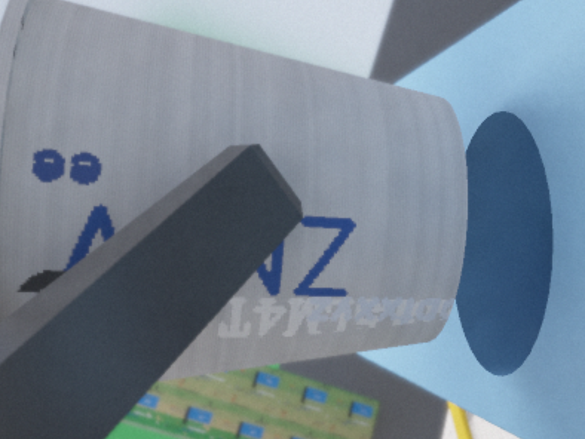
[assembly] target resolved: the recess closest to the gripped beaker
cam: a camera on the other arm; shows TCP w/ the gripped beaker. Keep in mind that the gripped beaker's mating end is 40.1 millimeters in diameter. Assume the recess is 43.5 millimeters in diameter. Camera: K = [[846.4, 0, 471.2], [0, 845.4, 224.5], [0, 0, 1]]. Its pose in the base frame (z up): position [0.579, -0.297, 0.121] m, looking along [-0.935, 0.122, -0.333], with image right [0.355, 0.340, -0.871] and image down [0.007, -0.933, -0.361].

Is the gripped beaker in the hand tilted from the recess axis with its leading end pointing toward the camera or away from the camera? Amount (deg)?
toward, 2°
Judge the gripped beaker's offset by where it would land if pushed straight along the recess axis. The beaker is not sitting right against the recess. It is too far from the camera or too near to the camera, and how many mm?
Too far from the camera, by 3 mm.
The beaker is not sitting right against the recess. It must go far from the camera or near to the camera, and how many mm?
Near to the camera, by 3 mm.
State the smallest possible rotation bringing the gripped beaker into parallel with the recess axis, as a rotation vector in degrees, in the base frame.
[2, 2, 1]
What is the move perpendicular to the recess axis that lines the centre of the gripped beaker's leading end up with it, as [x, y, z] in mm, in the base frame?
[2.8, -3.5, -1.3]
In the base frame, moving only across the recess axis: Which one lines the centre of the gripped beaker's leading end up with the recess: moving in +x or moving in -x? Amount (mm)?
+x, 3 mm
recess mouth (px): (494, 243)
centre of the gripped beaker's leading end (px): (428, 219)
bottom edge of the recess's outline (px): (492, 374)
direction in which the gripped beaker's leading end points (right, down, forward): [0.94, 0.05, 0.33]
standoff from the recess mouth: 11 mm
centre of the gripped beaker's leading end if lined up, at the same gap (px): (433, 242)
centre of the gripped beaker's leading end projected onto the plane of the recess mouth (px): (488, 220)
